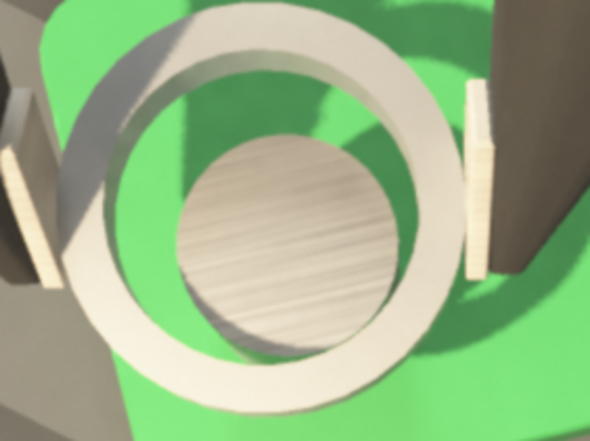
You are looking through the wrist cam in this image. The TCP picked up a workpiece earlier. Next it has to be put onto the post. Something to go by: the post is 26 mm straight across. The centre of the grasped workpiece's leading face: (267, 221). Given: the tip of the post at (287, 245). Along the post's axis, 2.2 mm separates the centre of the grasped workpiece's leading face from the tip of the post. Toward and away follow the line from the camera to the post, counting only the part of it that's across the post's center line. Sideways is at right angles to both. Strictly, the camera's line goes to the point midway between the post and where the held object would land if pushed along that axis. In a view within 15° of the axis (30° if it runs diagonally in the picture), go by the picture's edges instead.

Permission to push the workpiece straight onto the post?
Yes. It's lined up and straight, so slide it straight on.
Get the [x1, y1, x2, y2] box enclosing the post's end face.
[177, 135, 397, 355]
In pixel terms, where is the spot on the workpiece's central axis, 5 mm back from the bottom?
(262, 208)
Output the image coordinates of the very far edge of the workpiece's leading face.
(190, 40)
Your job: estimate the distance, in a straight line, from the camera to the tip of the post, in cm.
13.6 cm
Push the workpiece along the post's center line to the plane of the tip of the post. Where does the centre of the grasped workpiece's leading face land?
(270, 227)
